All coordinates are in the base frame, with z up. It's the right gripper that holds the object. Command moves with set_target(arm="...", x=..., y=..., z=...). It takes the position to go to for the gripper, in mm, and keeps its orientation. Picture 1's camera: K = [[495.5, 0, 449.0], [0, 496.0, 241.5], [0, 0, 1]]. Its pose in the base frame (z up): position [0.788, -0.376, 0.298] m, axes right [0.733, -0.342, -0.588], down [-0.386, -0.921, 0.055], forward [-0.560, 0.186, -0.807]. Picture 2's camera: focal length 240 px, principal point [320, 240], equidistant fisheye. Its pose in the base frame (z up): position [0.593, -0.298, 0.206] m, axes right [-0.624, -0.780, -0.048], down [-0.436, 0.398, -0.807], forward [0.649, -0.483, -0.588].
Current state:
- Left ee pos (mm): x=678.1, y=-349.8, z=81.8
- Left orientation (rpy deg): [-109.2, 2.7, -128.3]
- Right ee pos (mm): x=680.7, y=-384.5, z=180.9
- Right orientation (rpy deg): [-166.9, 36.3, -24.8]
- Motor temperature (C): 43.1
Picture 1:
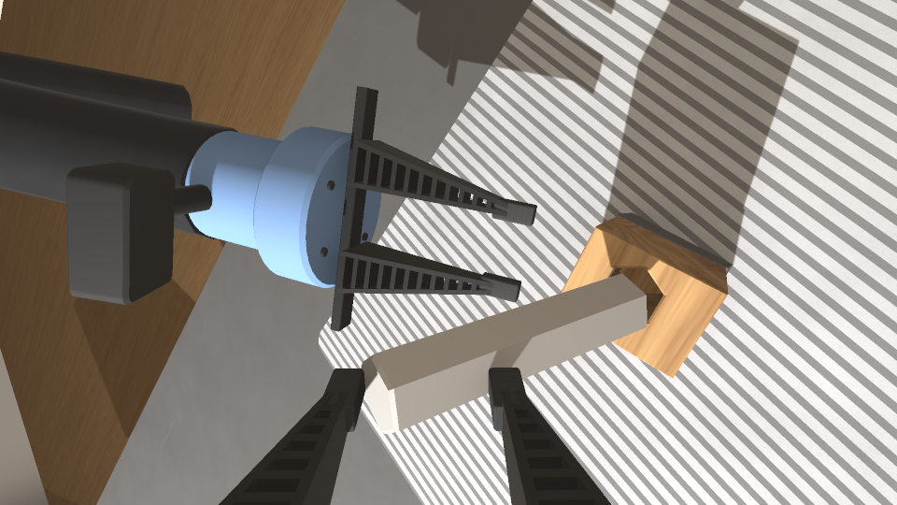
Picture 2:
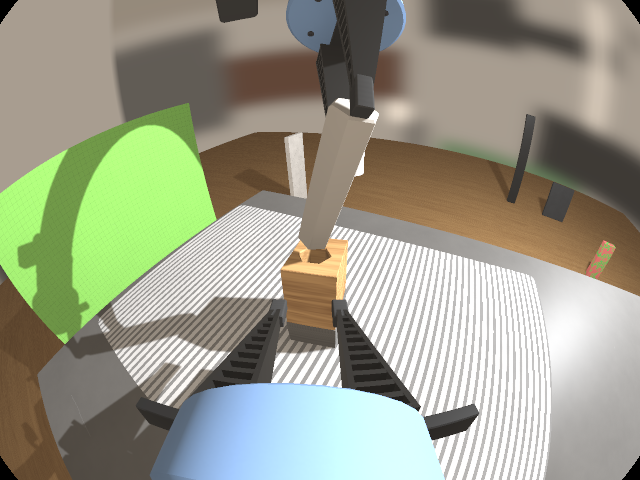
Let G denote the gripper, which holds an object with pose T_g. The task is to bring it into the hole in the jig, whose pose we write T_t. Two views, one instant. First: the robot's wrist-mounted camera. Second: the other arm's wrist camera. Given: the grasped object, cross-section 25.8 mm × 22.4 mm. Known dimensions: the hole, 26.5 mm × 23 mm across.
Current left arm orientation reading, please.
[-109.2, 2.7, -128.3]
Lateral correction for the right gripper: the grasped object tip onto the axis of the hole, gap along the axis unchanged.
set_target(arm="right", x=680.6, y=-384.3, z=180.9)
